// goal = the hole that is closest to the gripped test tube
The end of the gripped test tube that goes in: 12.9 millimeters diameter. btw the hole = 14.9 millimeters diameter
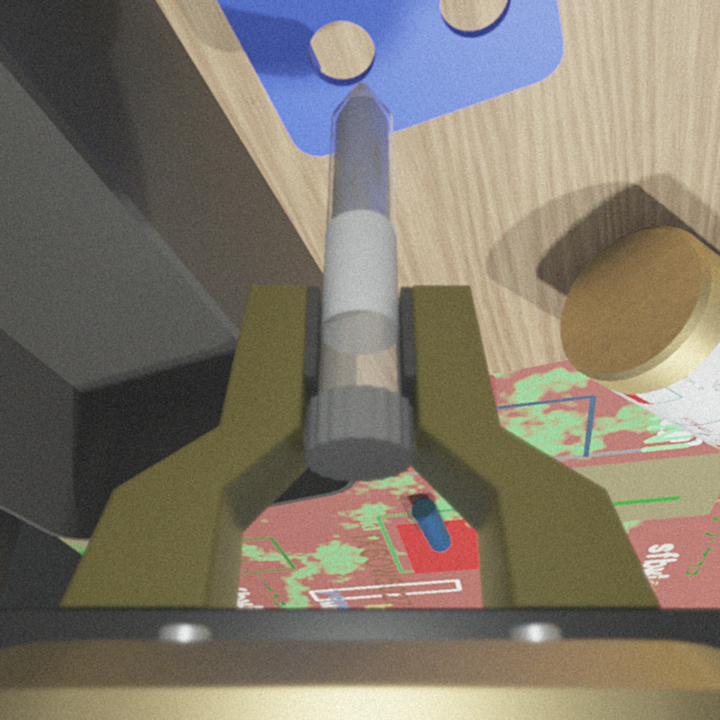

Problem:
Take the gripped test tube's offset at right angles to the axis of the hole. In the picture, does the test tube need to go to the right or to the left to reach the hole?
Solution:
It needs to go to the left.
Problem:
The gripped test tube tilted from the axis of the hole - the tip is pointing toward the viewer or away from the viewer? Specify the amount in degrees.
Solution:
6 degrees toward
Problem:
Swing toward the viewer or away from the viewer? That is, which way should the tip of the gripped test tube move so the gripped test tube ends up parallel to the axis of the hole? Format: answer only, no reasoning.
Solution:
Away
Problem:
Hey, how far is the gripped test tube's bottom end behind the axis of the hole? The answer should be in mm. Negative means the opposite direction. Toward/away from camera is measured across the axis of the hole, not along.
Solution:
2
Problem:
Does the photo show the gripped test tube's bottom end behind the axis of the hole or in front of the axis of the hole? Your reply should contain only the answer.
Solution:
Behind
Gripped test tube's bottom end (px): [362, 88]
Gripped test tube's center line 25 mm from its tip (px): [361, 167]
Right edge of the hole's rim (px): [375, 55]
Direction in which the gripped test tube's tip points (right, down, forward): [0.01, -0.84, 0.54]
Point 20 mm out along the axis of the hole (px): [340, 103]
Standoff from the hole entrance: 10 mm
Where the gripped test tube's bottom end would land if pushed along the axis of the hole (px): [361, 65]
